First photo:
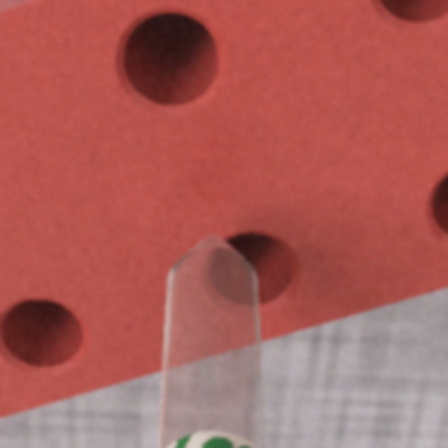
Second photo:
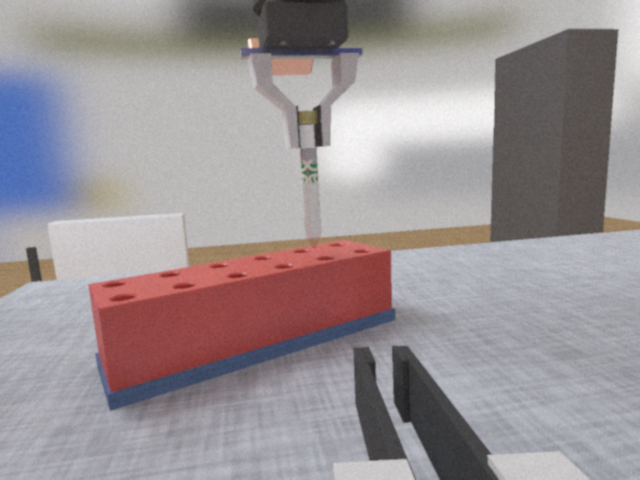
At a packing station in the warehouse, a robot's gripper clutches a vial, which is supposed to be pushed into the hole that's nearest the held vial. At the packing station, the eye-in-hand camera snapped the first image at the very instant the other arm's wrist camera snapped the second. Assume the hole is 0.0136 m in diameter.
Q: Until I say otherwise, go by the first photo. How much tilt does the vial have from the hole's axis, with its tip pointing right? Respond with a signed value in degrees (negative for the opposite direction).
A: 1

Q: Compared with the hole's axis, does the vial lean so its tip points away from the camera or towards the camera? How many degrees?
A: 1° towards

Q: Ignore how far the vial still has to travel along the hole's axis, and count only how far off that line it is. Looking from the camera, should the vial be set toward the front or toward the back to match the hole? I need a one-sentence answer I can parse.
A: It should be set toward the back.
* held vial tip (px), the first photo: (212, 244)
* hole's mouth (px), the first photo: (251, 273)
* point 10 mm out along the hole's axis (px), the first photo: (253, 308)
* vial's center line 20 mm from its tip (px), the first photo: (212, 319)
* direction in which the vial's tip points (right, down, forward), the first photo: [0.00, -0.63, 0.77]
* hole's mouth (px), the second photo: (325, 258)
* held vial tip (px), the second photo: (314, 247)
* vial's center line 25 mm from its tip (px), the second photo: (312, 216)
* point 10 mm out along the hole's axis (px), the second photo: (324, 245)
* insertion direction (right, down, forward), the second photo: [0.05, 0.98, 0.18]
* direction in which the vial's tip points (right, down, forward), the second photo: [0.06, 0.98, 0.20]
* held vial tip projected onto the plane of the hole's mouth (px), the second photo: (314, 256)
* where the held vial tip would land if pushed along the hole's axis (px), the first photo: (211, 220)

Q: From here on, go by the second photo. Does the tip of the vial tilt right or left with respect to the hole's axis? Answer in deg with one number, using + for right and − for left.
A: 1
